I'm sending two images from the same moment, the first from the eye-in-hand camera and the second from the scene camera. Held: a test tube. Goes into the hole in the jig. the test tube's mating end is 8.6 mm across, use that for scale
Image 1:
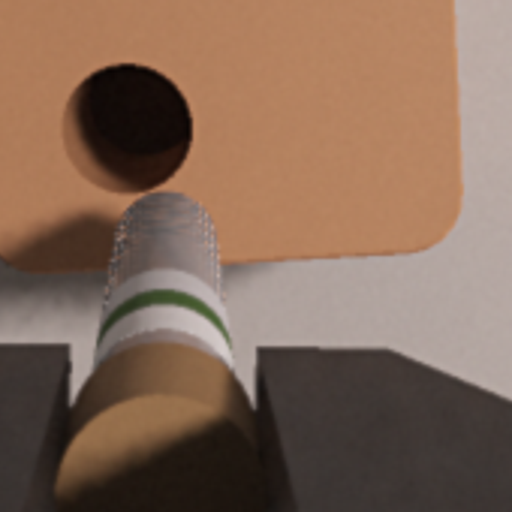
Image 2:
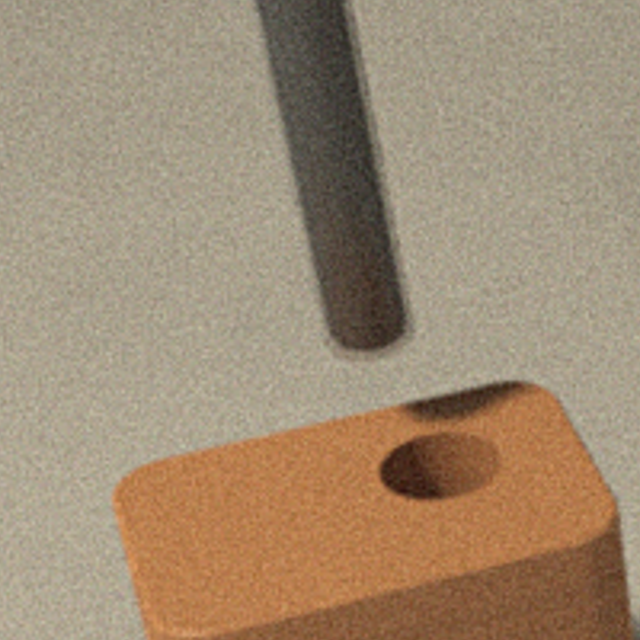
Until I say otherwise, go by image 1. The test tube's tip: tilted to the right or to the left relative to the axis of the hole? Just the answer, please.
left

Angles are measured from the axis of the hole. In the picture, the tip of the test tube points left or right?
left

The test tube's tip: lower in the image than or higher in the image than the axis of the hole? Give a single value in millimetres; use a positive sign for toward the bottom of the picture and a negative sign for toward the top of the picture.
9

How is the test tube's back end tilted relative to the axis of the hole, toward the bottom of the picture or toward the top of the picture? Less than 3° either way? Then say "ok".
ok
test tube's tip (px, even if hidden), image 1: [165, 240]
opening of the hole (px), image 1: [127, 129]
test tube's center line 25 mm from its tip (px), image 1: [164, 287]
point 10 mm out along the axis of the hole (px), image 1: [121, 138]
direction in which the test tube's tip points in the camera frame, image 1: [-0.06, -0.15, 0.99]
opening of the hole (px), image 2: [441, 465]
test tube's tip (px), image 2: [371, 340]
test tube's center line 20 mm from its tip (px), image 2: [330, 149]
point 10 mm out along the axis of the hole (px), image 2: [426, 375]
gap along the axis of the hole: 10 mm
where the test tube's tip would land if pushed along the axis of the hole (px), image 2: [385, 426]
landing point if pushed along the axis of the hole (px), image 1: [168, 226]
